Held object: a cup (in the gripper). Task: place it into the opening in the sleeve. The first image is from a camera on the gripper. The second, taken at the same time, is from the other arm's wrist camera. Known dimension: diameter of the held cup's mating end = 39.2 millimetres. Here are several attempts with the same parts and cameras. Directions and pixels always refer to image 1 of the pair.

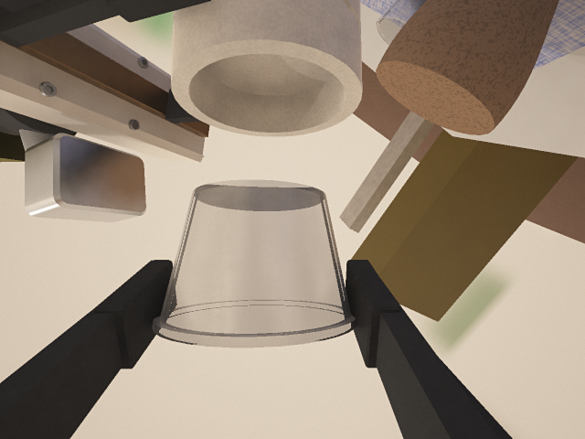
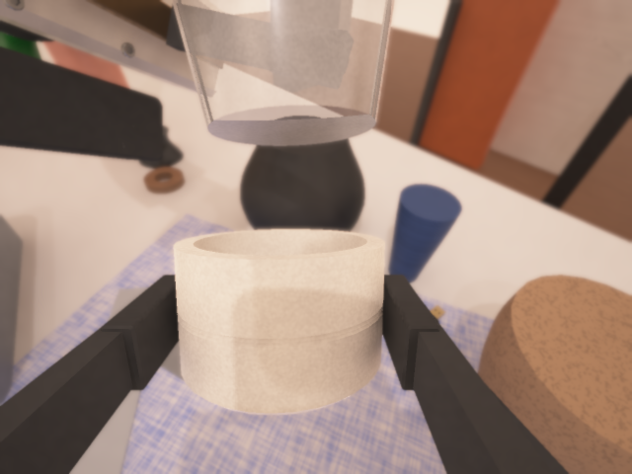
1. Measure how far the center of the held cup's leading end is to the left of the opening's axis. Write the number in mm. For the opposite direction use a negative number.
2
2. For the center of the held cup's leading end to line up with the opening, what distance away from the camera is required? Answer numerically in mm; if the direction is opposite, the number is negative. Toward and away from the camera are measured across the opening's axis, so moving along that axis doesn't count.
-5

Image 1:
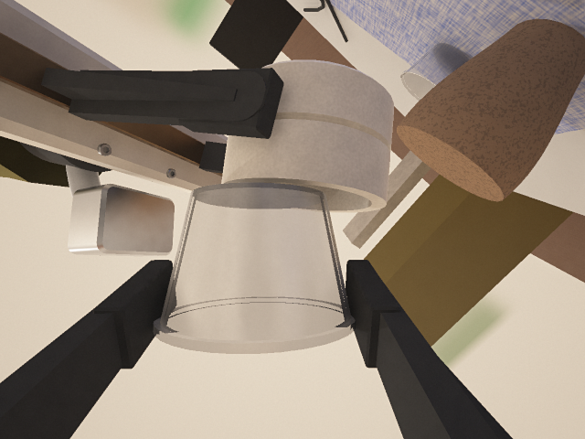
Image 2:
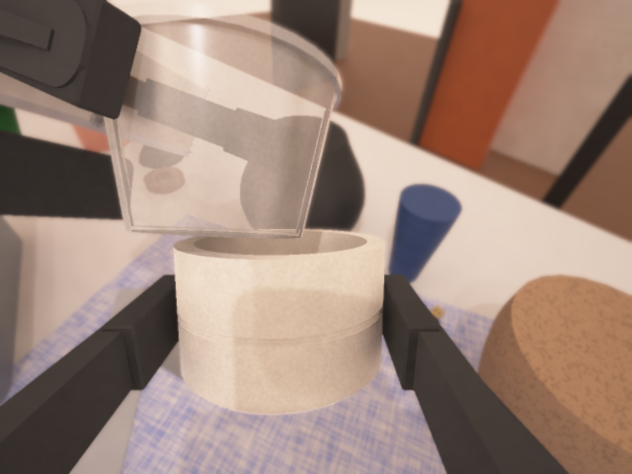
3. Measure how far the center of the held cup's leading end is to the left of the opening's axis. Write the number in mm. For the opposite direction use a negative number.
13
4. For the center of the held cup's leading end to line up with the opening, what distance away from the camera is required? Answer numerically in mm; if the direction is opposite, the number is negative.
9

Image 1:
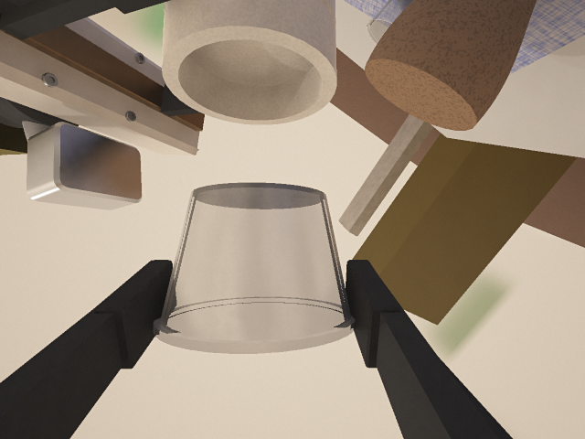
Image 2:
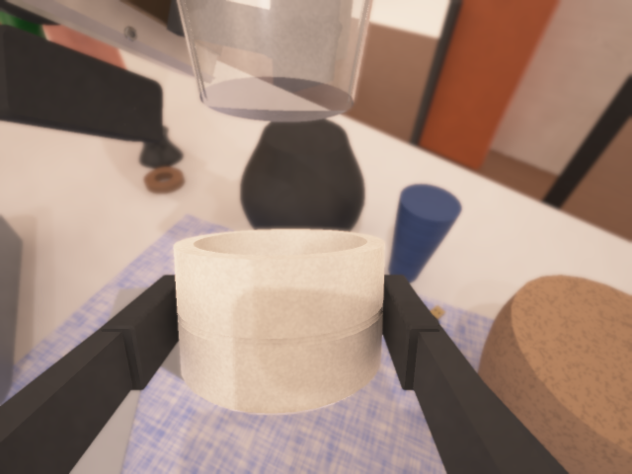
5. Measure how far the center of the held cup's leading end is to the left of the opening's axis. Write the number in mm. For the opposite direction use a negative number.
-3
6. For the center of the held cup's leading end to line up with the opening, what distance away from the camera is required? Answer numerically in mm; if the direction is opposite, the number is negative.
3

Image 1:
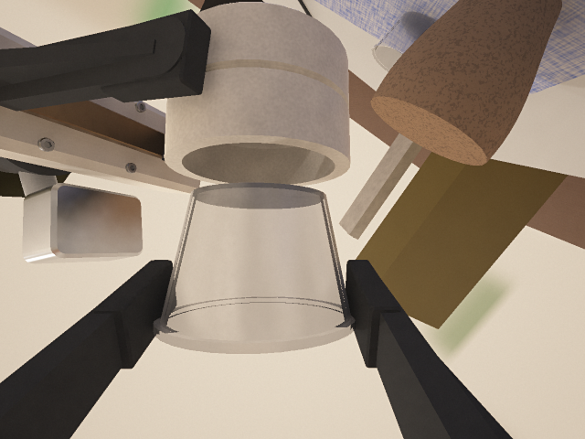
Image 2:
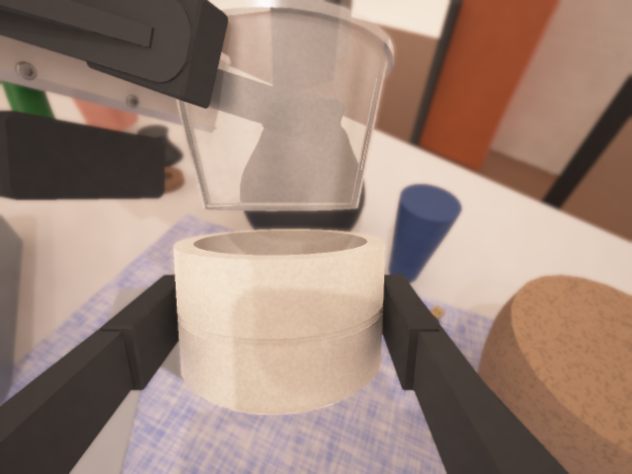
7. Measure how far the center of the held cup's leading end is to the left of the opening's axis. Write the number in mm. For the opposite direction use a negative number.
0
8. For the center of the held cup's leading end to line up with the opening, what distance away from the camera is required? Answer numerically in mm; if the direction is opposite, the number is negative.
0

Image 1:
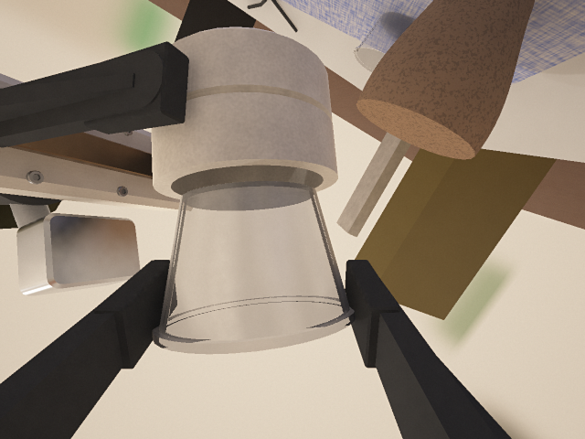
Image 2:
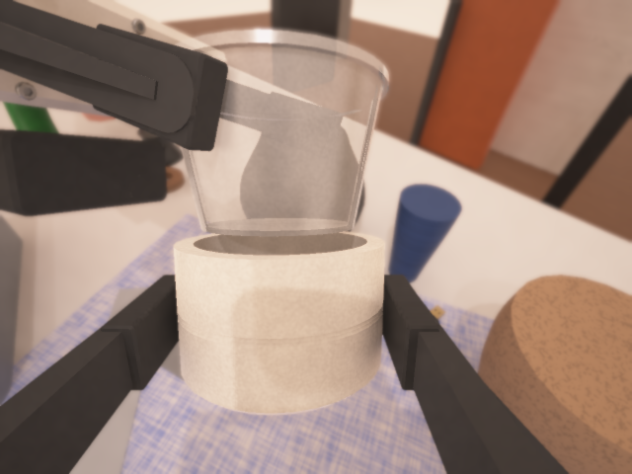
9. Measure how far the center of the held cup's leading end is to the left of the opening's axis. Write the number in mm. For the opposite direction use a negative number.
0
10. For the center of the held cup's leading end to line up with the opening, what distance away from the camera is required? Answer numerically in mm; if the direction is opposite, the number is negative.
1

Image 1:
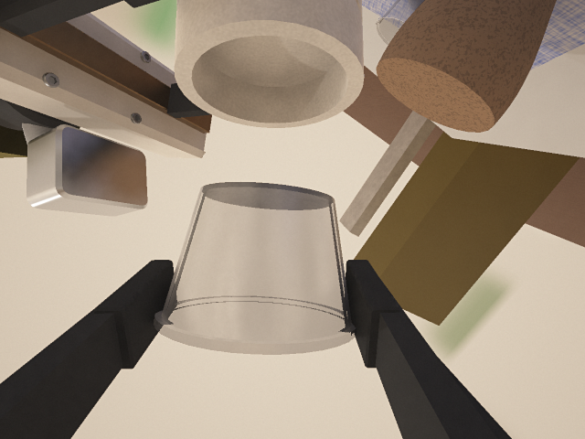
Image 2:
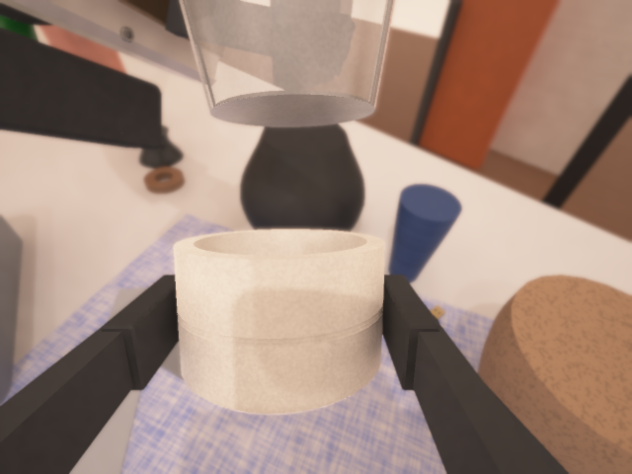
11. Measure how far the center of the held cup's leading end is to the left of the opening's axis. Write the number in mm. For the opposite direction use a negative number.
1
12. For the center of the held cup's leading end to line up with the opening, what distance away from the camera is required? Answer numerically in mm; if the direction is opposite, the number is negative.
-4
